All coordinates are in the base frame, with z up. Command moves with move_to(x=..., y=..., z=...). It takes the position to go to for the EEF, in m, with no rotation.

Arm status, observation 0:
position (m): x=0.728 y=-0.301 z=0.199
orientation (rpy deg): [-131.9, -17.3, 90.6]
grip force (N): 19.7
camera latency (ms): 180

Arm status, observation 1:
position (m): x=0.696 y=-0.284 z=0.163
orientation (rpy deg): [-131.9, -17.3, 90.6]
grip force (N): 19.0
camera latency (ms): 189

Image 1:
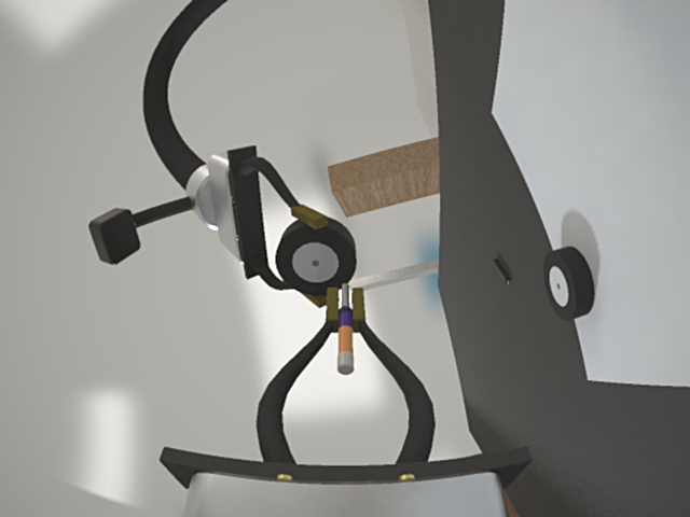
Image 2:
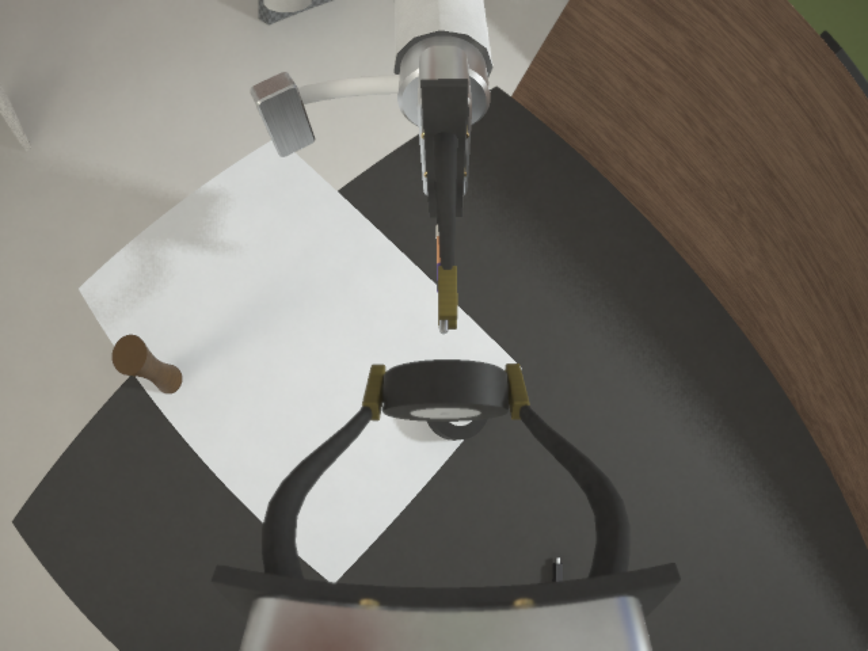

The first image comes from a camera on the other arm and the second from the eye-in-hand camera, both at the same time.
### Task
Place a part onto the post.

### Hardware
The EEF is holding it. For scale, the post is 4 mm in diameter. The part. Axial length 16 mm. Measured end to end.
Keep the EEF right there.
move_to(x=0.696, y=-0.284, z=0.163)
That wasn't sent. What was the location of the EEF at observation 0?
x=0.728 y=-0.301 z=0.199
